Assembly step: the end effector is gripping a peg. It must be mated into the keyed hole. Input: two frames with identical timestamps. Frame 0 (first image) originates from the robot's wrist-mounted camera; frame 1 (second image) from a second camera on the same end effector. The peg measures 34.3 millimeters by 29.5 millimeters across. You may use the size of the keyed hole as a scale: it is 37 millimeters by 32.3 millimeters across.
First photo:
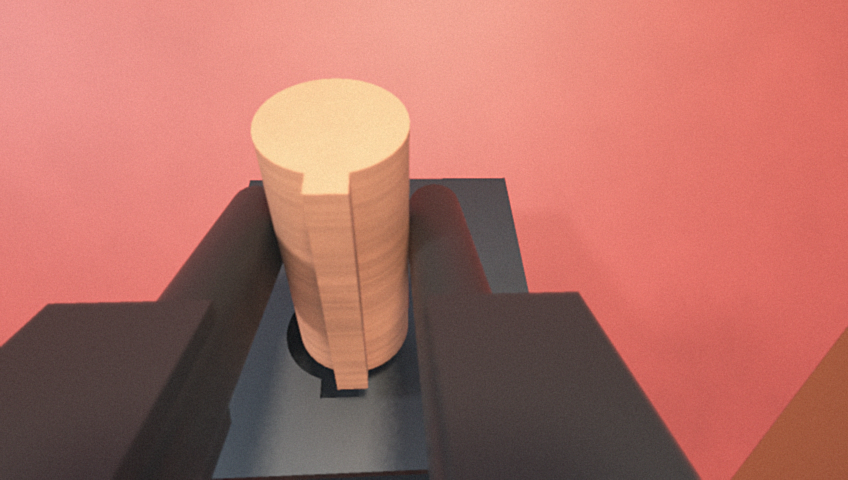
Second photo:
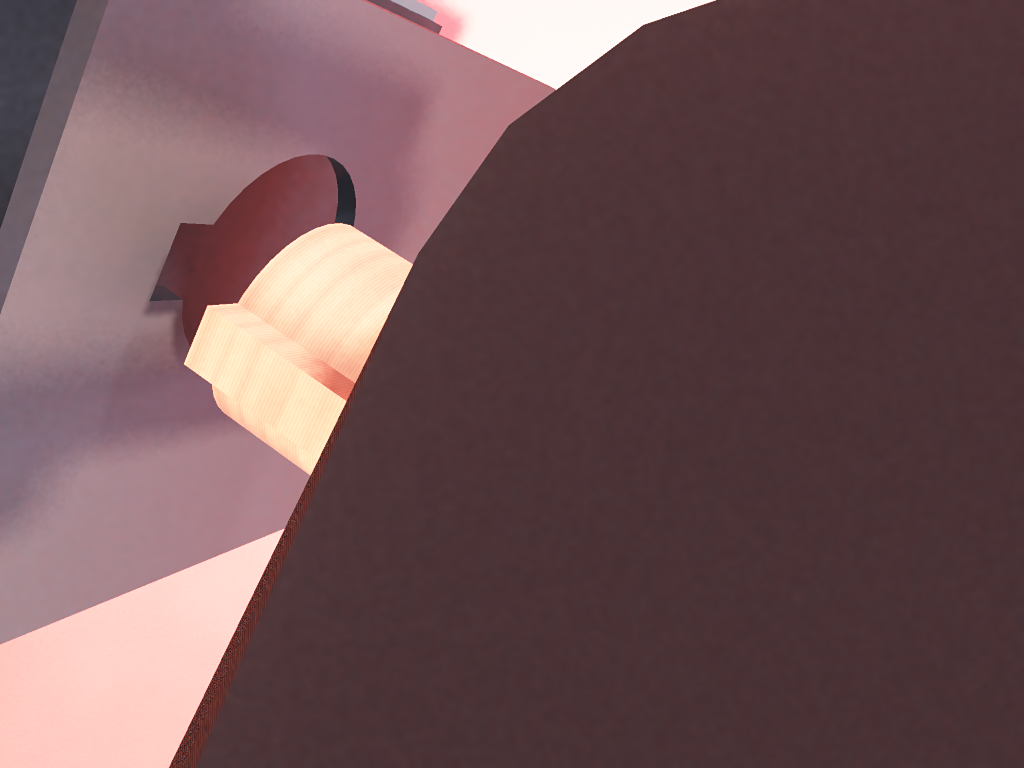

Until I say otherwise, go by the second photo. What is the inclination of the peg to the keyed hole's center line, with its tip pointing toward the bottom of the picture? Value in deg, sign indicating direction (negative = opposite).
1
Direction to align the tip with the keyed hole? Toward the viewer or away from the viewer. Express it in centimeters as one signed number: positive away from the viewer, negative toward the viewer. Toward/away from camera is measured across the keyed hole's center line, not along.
0.16
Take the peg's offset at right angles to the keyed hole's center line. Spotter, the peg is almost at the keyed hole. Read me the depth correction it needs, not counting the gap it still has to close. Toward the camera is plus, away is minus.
-1.6 mm
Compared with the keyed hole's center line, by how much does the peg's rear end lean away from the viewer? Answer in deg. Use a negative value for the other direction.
1
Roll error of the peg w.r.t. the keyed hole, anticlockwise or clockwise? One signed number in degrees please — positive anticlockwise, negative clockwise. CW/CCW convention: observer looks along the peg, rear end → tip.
0
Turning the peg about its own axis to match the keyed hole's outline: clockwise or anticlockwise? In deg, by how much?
0°
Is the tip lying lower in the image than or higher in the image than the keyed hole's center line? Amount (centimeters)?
0.51 cm lower
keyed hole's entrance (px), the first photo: (342, 330)
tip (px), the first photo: (354, 324)
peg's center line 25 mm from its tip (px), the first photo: (348, 267)
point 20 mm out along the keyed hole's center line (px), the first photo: (337, 290)
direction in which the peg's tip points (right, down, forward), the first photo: [-0.03, 0.67, 0.74]
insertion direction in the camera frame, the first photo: [-0.04, 0.65, 0.76]
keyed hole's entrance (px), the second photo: (275, 262)
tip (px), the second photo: (296, 323)
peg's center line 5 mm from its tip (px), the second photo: (325, 343)
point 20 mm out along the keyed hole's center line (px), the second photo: (387, 339)
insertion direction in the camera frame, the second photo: [-0.80, -0.53, 0.28]
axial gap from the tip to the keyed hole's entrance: 0.87 cm
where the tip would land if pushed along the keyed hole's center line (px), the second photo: (248, 290)
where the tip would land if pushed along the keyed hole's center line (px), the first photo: (356, 340)
